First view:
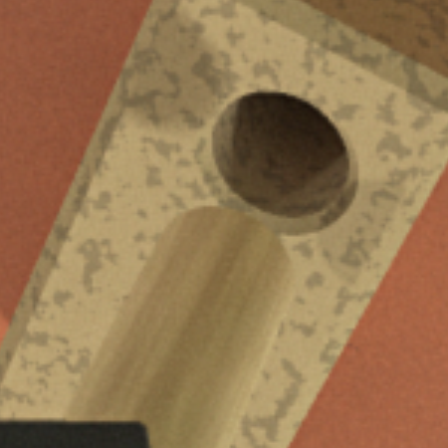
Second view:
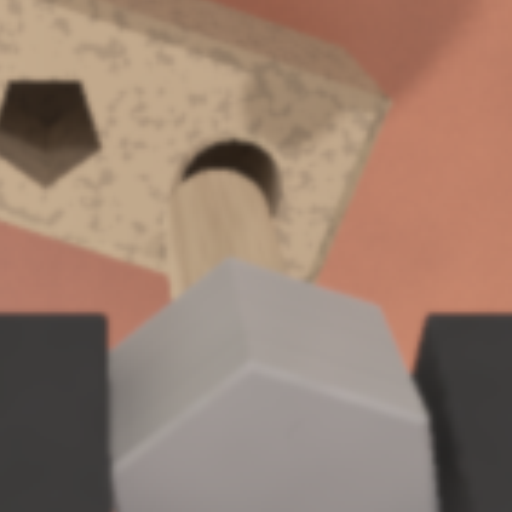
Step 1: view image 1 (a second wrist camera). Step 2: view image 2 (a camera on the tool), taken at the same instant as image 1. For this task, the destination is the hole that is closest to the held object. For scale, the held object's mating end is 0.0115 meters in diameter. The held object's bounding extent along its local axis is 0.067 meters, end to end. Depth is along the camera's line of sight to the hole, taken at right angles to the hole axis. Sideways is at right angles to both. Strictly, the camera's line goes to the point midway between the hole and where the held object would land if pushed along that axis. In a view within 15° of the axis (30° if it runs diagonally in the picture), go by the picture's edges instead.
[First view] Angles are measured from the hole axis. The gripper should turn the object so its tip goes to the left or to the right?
So the tip goes to the right.
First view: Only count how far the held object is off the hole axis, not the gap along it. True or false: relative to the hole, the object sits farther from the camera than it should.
True
